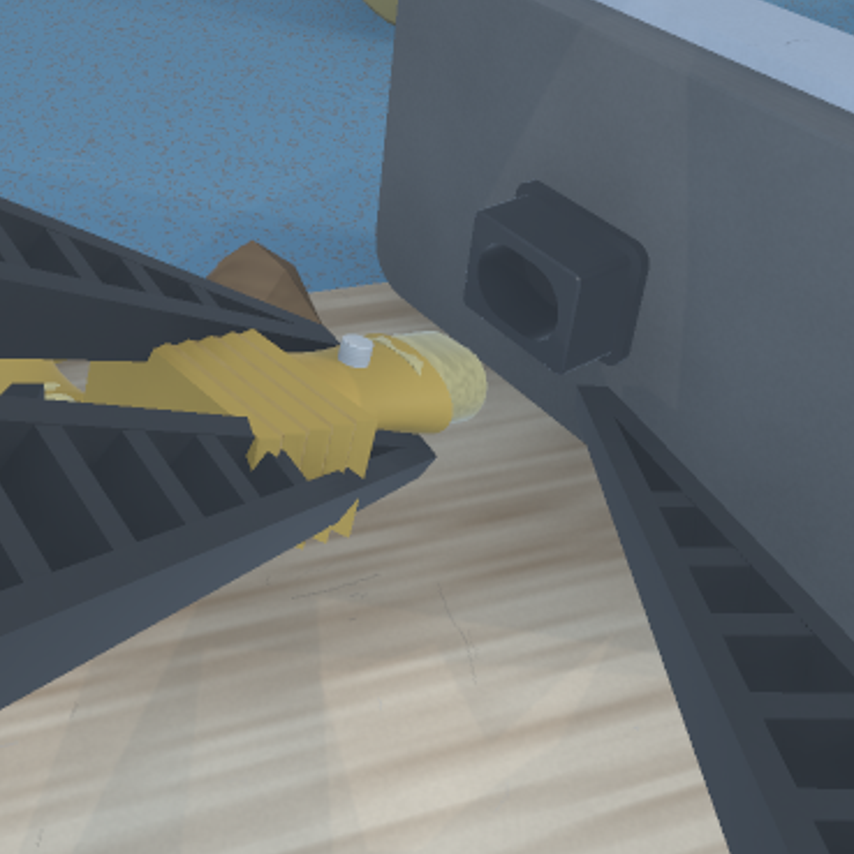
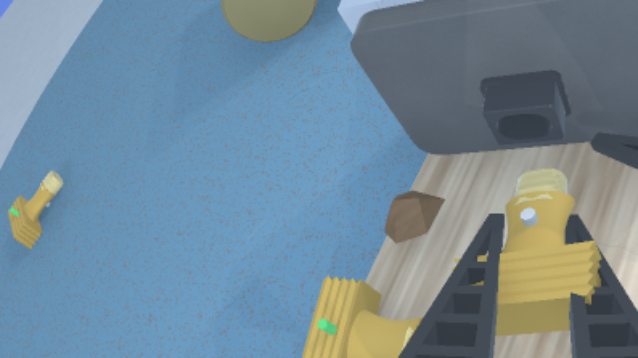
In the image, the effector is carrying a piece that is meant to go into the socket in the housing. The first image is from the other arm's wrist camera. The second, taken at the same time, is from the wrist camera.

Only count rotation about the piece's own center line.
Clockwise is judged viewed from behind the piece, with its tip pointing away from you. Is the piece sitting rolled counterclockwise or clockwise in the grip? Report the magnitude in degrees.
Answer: Counterclockwise, 19°

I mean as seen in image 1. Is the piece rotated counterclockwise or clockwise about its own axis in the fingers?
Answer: Counterclockwise

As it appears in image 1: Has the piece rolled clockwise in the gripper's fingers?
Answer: No

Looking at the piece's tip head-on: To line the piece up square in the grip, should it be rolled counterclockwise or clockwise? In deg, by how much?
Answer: Counterclockwise, 19°

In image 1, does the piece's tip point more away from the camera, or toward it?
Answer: Away
